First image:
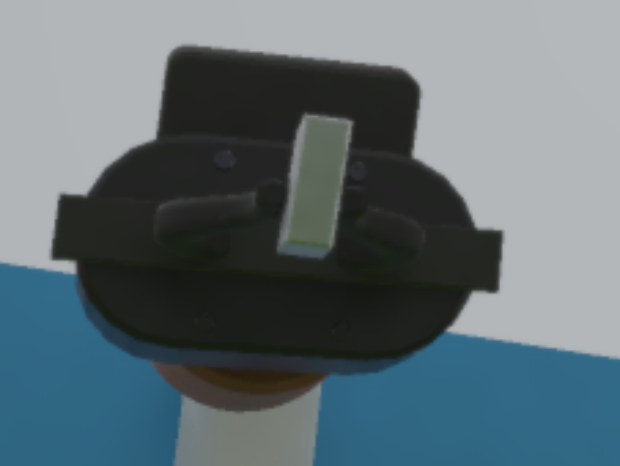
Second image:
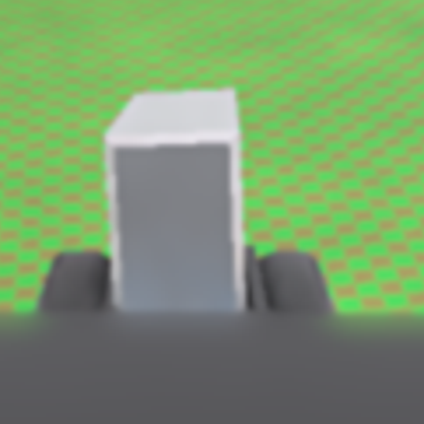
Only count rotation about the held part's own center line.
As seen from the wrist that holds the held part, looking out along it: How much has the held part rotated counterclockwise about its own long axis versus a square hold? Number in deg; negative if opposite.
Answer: 3

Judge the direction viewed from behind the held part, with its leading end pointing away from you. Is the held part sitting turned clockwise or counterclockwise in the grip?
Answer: counterclockwise

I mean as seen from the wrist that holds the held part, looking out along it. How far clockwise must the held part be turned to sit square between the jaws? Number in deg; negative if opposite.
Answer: 3

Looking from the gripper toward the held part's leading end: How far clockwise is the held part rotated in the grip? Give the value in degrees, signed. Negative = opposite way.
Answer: -3
